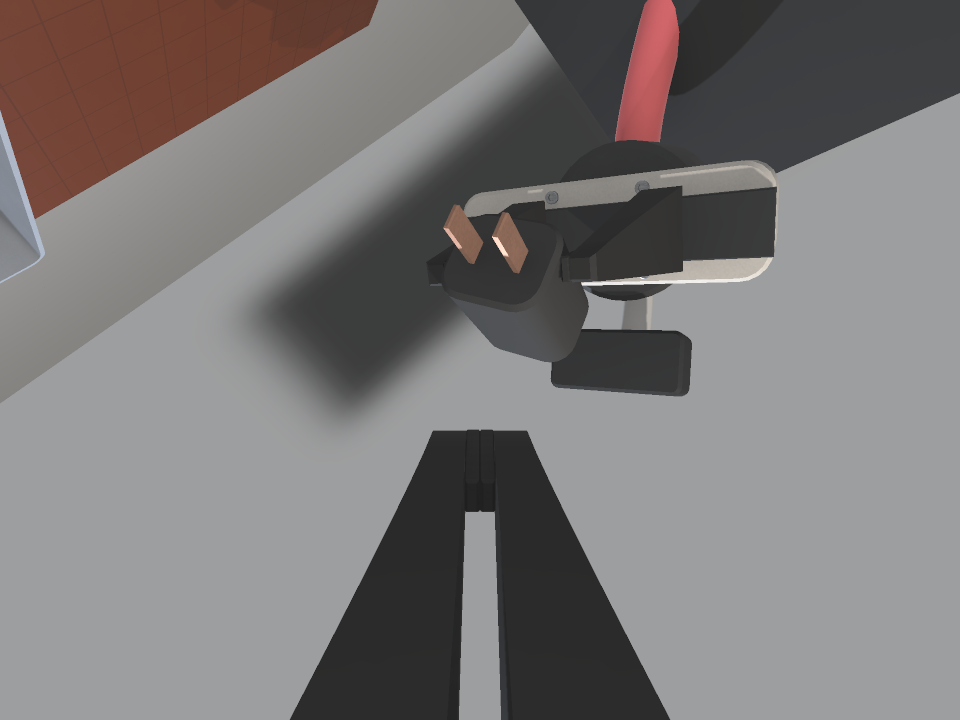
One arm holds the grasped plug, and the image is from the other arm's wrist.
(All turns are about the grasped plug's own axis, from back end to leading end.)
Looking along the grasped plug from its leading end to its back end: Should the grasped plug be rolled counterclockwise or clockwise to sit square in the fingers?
counterclockwise
